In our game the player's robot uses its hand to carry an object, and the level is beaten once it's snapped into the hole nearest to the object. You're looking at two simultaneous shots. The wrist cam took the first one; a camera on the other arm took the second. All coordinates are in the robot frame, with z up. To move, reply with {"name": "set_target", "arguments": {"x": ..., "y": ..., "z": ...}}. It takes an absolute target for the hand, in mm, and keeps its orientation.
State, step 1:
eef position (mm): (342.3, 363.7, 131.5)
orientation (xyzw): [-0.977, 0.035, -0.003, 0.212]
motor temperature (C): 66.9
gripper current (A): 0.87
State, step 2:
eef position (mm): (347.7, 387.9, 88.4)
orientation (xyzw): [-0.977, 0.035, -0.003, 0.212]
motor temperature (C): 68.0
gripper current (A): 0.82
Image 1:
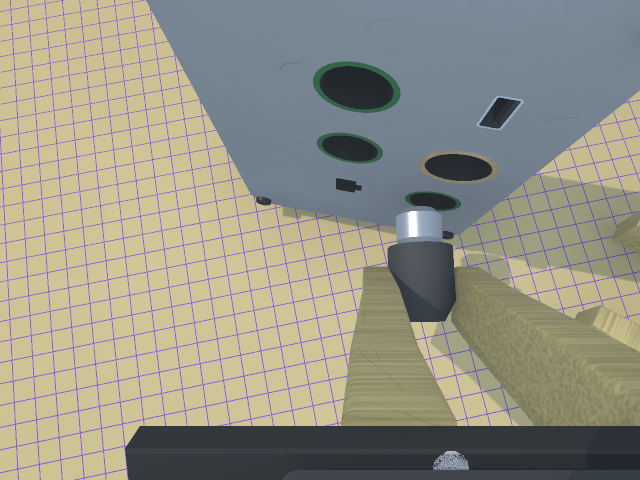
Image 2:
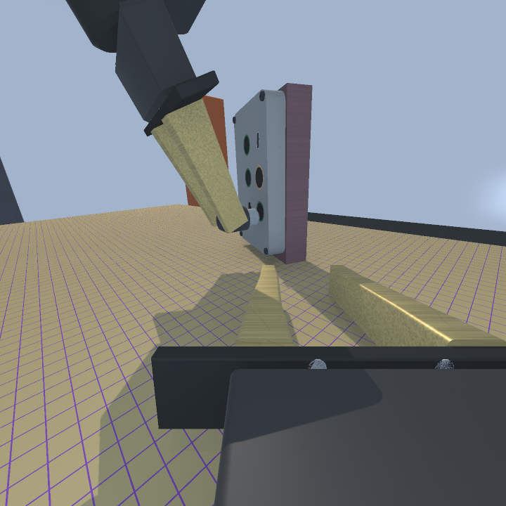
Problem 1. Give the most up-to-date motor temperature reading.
68.0 C
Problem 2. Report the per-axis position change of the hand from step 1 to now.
(5.4, 24.2, -43.1)
